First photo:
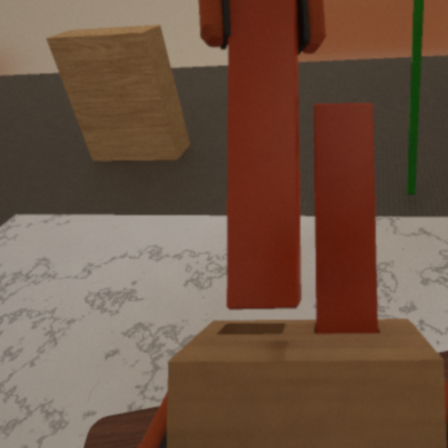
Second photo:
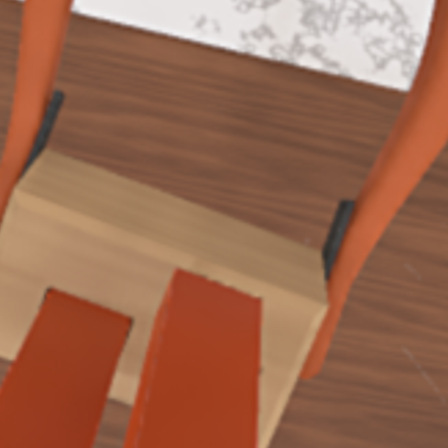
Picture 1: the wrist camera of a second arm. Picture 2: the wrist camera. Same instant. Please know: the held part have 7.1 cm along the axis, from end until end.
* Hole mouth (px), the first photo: (252, 328)
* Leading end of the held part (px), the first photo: (265, 305)
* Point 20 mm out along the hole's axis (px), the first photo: (252, 244)
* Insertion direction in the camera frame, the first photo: [0.01, 1.00, -0.08]
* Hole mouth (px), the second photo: (209, 377)
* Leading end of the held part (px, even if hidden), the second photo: (208, 308)
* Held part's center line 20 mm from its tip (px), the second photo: (198, 377)
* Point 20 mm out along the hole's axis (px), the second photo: (201, 445)
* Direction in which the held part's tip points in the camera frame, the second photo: [0.07, -0.26, 0.96]
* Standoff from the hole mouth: 8.2 mm
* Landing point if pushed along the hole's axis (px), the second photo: (211, 286)
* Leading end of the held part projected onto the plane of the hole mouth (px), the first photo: (265, 346)

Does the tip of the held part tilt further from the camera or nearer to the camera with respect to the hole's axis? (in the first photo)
Nearer

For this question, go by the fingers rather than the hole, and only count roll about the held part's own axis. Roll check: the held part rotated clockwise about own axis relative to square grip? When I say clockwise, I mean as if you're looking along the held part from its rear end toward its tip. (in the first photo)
Yes

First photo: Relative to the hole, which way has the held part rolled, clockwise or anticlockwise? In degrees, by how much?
Clockwise, 0.4 degrees

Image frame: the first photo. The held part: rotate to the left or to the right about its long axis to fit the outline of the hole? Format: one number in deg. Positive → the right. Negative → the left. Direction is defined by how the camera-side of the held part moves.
+0.4

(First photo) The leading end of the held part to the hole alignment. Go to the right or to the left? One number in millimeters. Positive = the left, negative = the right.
+2.9

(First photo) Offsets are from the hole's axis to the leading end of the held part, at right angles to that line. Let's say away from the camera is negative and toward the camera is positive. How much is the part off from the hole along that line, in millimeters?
+15.7 mm

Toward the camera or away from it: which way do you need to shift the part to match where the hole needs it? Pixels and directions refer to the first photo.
Away
